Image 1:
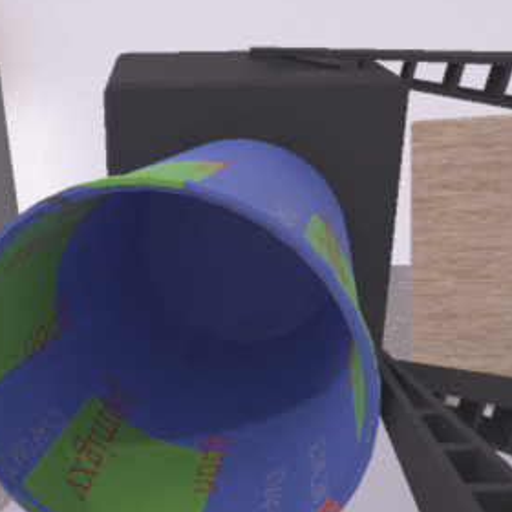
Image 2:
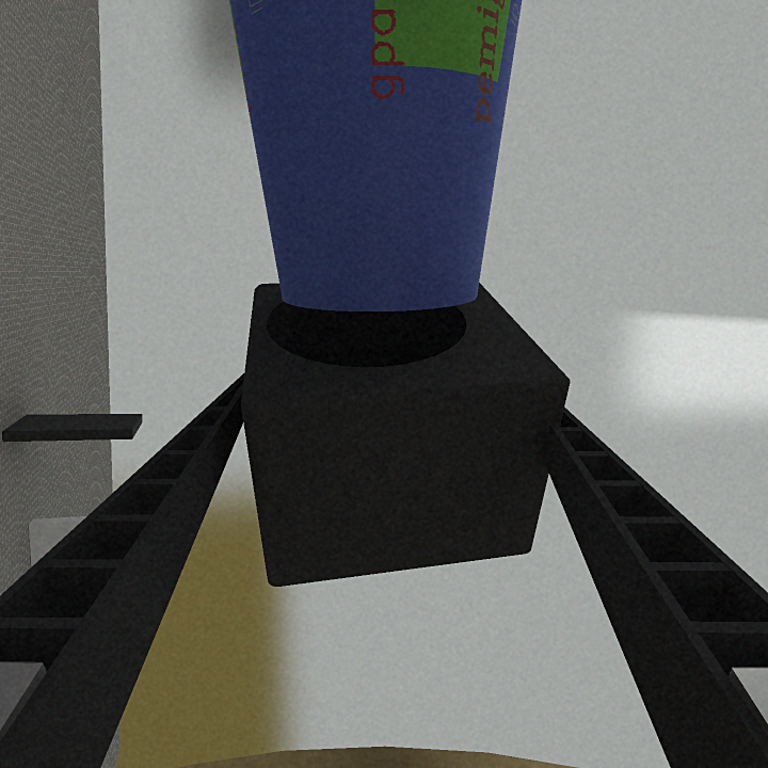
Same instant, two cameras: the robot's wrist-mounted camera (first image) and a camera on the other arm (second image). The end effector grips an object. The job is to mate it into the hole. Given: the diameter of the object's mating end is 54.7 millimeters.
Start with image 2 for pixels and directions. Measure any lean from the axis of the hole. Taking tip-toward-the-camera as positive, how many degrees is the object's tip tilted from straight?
14 degrees
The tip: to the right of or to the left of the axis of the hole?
right
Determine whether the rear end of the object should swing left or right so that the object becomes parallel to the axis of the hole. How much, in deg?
right, 1°
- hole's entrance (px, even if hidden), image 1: x=236, y=251
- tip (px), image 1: x=239, y=246
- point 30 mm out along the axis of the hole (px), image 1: x=245, y=293
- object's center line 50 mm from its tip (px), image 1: x=197, y=318
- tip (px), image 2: x=379, y=295
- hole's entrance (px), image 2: x=366, y=318
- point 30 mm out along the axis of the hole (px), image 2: x=366, y=213
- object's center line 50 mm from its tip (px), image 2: x=377, y=101
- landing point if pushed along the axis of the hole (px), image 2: x=379, y=317
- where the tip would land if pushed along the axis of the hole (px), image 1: x=237, y=238
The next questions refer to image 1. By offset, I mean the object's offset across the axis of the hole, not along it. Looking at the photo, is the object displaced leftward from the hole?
No
